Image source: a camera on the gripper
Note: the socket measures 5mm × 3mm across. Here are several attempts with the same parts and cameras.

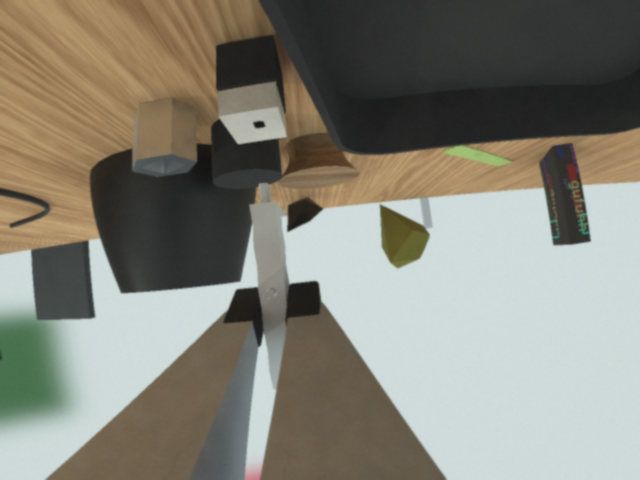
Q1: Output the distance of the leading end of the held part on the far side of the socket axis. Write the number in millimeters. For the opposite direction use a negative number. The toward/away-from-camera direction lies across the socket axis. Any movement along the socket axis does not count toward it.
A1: 0.0

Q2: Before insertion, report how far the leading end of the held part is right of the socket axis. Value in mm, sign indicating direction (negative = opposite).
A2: 0.0

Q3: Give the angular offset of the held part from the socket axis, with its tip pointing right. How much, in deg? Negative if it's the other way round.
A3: 0

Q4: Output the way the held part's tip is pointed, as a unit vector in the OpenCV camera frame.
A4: [-0.12, -0.99, 0.08]

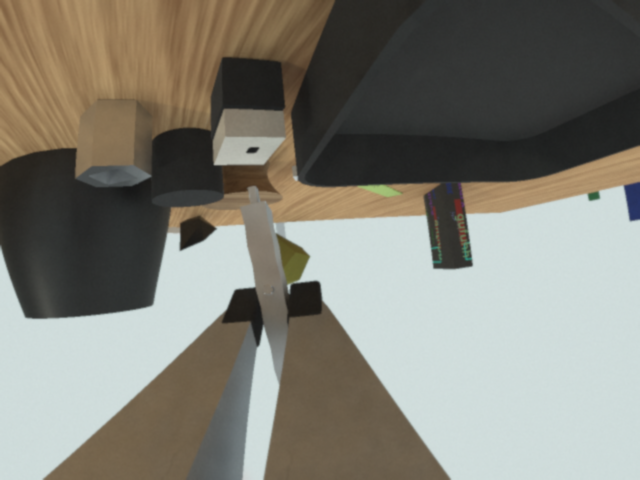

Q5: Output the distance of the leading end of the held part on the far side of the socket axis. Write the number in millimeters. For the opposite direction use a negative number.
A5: 3.5

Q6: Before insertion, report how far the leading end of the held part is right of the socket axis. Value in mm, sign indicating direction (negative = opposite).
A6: -0.8

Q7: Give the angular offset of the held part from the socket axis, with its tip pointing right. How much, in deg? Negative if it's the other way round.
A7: -5

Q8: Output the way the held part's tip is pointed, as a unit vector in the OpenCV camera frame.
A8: [-0.22, -0.96, 0.16]
